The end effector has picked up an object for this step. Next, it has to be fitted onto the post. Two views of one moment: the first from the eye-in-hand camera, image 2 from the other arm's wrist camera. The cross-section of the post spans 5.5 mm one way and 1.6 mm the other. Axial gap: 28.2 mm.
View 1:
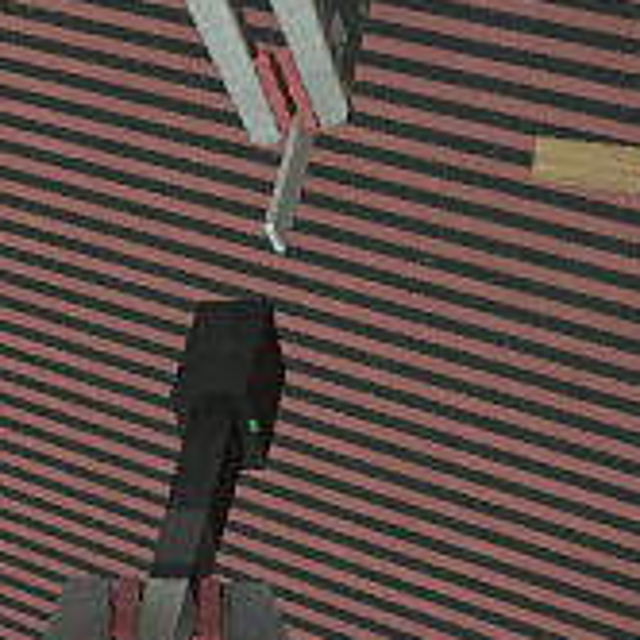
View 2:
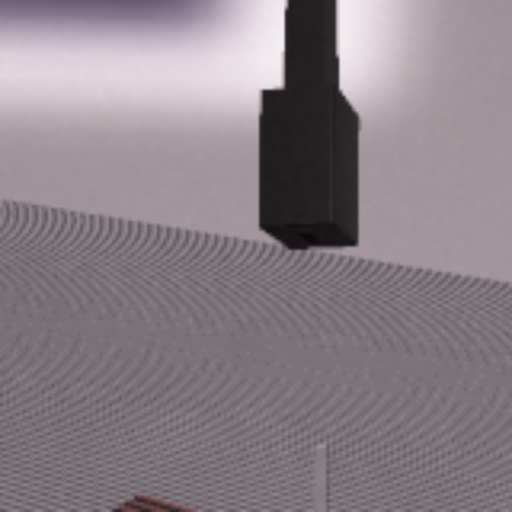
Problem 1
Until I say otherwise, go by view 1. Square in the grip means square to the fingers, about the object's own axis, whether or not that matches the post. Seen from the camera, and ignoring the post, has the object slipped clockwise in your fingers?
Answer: No
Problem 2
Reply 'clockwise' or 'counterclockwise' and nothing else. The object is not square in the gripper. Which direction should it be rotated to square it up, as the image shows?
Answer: clockwise
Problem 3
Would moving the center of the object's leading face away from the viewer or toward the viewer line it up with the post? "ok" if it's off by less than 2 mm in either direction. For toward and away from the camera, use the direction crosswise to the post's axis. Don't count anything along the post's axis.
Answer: away
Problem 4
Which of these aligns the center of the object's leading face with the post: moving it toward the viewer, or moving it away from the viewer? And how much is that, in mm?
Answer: away, 4 mm
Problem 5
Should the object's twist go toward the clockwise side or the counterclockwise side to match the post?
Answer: counterclockwise
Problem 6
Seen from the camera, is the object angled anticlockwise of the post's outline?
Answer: No
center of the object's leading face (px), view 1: (243, 338)
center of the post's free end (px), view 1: (274, 240)
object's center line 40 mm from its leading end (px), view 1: (183, 563)
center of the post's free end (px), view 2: (321, 445)
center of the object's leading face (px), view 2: (310, 238)
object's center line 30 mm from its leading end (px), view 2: (312, 20)
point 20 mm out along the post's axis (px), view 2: (322, 302)
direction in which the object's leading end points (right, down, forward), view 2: [-0.01, 1.00, -0.02]
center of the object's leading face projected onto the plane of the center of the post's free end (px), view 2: (308, 444)
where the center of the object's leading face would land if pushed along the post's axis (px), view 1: (275, 219)
